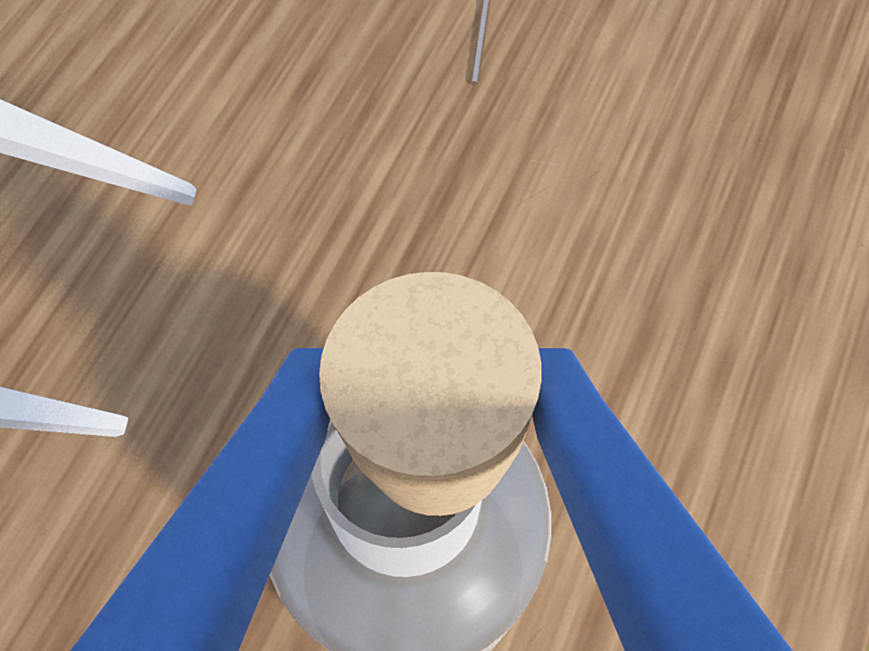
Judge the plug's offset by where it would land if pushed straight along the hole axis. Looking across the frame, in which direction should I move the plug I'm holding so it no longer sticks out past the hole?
To the left.
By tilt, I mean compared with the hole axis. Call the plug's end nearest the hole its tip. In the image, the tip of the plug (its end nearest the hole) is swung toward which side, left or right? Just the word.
right
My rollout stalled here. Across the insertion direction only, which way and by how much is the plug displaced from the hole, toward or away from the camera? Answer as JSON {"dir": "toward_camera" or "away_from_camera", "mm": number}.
{"dir": "toward_camera", "mm": 3}
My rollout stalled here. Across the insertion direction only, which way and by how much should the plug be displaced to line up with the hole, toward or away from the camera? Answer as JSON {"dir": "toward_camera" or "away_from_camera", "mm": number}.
{"dir": "away_from_camera", "mm": 3}
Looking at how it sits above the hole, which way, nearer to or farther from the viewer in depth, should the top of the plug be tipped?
Toward the viewer
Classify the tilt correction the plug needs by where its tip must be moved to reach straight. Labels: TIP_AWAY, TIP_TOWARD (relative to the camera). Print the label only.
TIP_AWAY
